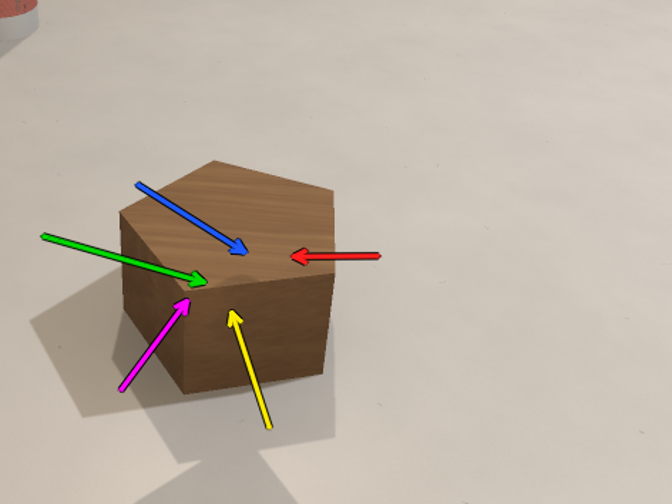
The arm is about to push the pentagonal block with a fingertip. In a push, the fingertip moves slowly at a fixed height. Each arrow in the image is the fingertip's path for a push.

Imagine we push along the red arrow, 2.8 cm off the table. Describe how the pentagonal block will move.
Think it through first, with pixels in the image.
The push goes from (377, 255) to (293, 256).
In the image, it goes mostly left.
The center of mass is at (235, 271). Projected to the push's height, it's at (235, 257).
The push's line passes through the center of mass.
Pushing left, through the center of mass, slides it with almost no turn.
Answer: It slides along with almost no turn.
